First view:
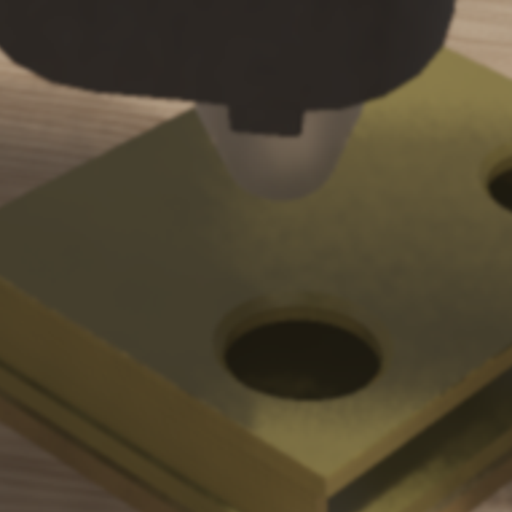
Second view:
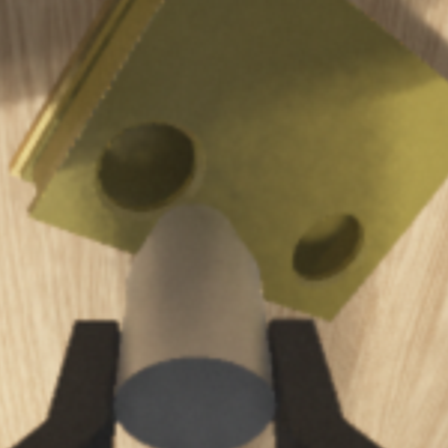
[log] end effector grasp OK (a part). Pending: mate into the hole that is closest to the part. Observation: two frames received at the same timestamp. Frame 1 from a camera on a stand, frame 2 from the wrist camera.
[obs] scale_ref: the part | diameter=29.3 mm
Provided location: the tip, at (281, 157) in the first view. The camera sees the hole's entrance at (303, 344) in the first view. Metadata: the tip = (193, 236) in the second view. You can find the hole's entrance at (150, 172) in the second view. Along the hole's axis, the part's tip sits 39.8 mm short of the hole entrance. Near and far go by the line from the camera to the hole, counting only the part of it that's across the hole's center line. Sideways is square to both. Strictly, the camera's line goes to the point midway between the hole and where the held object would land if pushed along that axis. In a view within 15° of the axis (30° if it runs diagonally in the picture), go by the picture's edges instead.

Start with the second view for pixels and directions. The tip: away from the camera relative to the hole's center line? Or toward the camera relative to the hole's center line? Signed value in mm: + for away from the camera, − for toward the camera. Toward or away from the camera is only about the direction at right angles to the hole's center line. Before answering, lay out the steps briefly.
The second view: tip at (193, 236), hole at (150, 172)
The first view: tip at (281, 157), hole at (303, 344)
Let g be the gap along the axis, d the offset away from the second view's camera, and s the offset to the right in the second view
s ≈ 1.8 mm
In the second view it looks 18.4 mm out along the axis: 0.57 g + 0.82 d - 0.01 s = 18.4
In the first view it looks 32.1 mm out along the axis: 0.8 g + 0.18 d + 0.57 s = 32.1
Solving: g = 40.1 mm, d = -5.4 mm
Final answer: -5.4

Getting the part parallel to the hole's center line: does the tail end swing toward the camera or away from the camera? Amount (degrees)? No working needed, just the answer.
8° away
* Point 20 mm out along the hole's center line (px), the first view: (307, 255)
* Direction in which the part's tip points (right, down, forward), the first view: [-0.04, 0.47, 0.88]
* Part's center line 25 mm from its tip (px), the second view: (194, 307)
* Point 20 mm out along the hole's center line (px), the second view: (170, 209)
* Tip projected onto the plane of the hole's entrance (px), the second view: (149, 156)
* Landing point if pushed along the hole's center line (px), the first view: (275, 342)
